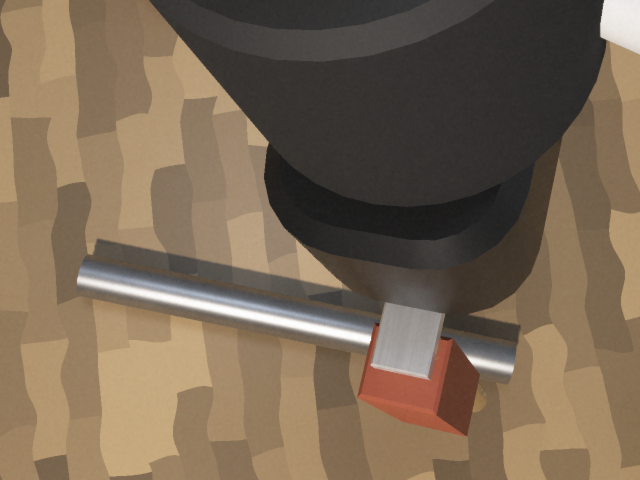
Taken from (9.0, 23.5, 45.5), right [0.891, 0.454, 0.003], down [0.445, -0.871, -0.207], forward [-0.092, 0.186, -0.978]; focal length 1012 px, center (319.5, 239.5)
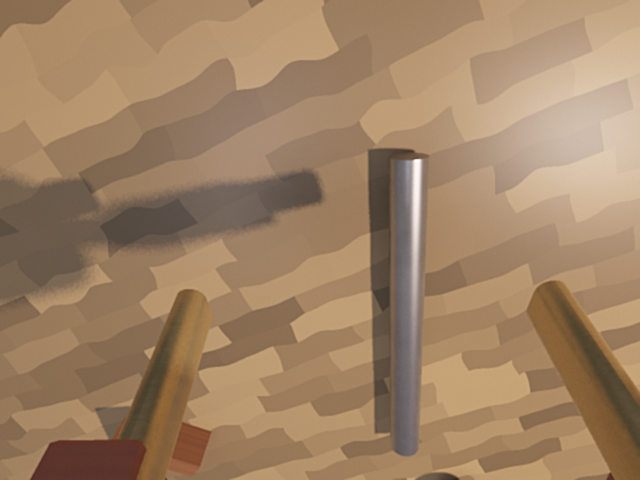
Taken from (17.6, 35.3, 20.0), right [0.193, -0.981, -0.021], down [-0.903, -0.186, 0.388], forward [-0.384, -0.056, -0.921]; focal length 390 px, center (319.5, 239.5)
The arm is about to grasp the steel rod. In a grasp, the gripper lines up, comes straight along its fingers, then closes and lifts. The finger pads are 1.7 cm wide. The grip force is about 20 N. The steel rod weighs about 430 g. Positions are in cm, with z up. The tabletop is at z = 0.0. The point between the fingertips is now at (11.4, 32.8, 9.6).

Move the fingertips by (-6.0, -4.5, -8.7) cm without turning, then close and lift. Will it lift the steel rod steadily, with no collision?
Yes.
